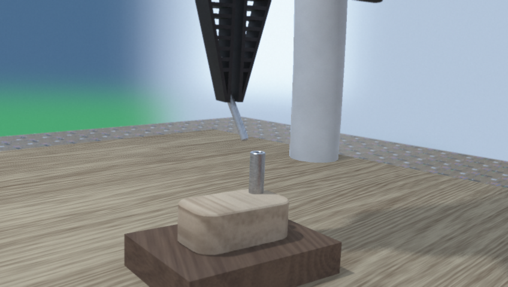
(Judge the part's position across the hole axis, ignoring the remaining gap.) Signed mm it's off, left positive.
8.2 mm

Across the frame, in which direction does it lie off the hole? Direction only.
left

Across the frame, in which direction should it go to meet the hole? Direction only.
right

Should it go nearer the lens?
Yes

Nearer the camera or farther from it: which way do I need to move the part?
Nearer the camera.

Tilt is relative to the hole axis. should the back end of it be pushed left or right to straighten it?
right
